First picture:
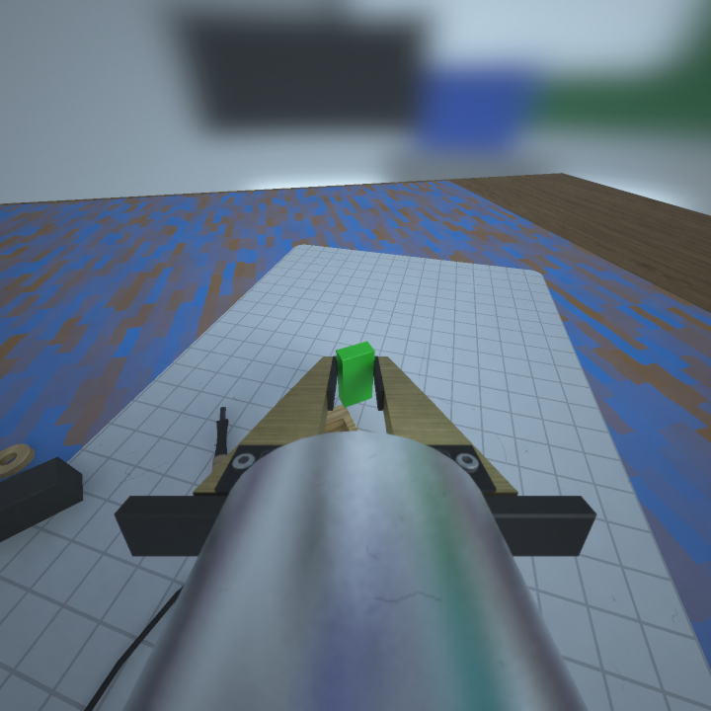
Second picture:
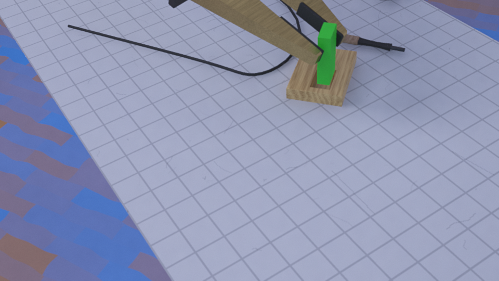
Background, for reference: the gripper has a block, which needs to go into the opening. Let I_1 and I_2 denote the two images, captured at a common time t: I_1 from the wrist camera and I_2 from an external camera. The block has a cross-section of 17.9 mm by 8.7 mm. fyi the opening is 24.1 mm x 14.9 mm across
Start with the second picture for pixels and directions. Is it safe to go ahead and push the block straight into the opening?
No. Move the block 21 mm to the far side. Then slide it straight in.
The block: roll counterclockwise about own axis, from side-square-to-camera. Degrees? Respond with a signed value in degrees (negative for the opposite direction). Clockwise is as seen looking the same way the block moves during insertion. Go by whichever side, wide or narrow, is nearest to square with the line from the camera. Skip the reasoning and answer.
-11.7
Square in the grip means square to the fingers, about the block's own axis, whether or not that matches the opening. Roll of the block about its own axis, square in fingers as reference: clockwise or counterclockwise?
Counterclockwise
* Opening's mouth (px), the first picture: (329, 433)
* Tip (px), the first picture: (355, 397)
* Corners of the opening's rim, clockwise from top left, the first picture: (306, 431), (343, 417), (352, 436), (314, 451)
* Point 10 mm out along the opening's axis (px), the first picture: (328, 424)
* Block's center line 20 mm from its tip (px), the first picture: (355, 374)
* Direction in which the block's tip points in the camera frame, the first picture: [0.00, 0.73, 0.68]
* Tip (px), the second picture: (326, 77)
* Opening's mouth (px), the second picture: (323, 78)
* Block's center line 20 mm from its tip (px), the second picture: (326, 53)
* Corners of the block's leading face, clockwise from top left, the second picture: (322, 68), (335, 70), (329, 85), (316, 83)
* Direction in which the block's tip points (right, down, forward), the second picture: [0.07, 0.72, 0.69]
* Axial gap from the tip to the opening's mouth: 17 mm
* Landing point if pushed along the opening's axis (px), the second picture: (325, 96)
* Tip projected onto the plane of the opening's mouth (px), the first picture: (355, 415)
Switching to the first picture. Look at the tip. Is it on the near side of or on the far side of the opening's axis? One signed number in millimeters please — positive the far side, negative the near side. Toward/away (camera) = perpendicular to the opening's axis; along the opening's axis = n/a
+12
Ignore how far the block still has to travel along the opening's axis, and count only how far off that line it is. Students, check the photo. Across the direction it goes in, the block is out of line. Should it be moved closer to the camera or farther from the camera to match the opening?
Closer
